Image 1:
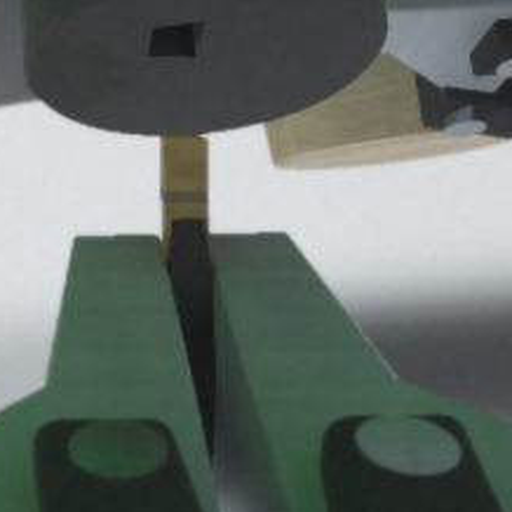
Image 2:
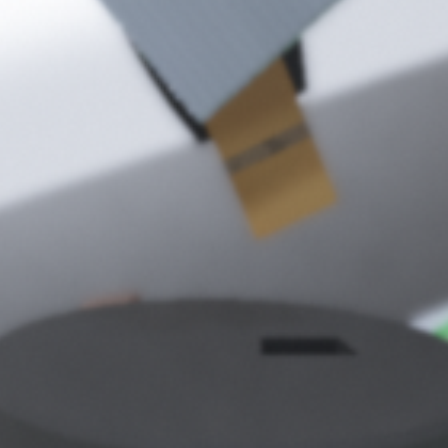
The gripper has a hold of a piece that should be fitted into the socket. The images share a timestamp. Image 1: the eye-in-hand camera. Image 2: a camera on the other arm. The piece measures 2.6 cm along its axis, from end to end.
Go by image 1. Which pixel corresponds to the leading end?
[182, 136]
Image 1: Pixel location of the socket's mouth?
[175, 41]
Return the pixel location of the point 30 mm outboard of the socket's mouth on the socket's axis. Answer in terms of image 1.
[218, 463]
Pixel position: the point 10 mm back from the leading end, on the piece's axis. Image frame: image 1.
[184, 274]
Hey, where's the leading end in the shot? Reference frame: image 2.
[293, 217]
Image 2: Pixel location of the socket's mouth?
[304, 345]
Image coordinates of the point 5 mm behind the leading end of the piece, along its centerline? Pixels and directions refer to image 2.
[256, 129]
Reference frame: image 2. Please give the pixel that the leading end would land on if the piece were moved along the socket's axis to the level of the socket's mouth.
[284, 346]
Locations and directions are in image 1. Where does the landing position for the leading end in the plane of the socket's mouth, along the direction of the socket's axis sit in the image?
[174, 48]
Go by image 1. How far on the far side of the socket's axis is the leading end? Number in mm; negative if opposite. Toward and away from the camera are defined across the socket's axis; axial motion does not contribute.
1.1
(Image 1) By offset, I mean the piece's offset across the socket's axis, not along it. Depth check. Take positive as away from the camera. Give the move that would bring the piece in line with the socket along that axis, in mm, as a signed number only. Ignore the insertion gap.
-1.1
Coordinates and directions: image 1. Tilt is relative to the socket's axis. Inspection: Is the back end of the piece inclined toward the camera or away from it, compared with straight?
The back end is inclined 25.7° away from the camera.
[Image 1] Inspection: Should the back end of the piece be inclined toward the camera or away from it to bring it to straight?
The back end should be inclined 25.7° toward the camera.
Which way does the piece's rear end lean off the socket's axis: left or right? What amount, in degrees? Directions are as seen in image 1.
5.1° left
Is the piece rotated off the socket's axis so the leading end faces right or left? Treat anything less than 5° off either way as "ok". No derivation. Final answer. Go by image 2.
right
